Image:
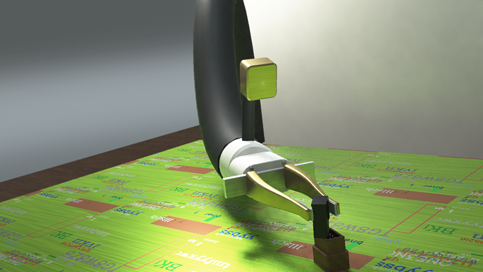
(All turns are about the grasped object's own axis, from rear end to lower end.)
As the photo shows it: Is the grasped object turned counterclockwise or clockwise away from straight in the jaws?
clockwise
